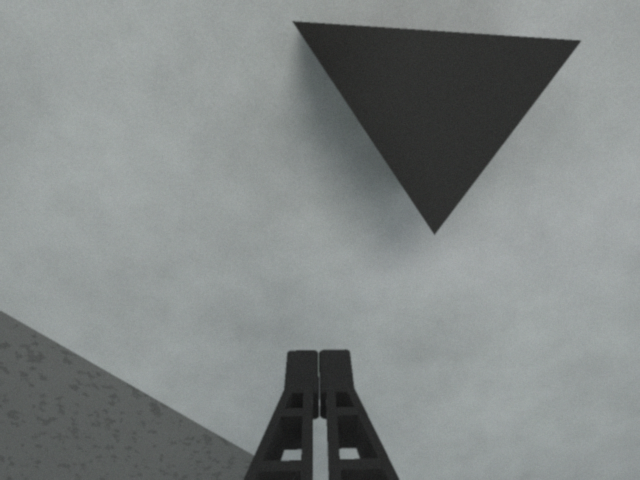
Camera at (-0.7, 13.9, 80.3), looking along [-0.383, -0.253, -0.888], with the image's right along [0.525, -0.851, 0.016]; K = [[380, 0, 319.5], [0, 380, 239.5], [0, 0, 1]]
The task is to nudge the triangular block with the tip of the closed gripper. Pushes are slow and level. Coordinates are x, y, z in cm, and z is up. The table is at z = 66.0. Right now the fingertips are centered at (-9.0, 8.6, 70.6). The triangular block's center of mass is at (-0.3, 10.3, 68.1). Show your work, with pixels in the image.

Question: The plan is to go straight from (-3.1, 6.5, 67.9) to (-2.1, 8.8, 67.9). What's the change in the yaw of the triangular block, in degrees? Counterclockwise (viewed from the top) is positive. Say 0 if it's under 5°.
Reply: Center of mass: (417, 99)
Path: (449, 226) to (418, 170)
Looking along the push, its line passes 1.0 cm left of the center of mass.
Pushing on the left turns it clockwise.
Answer: -28
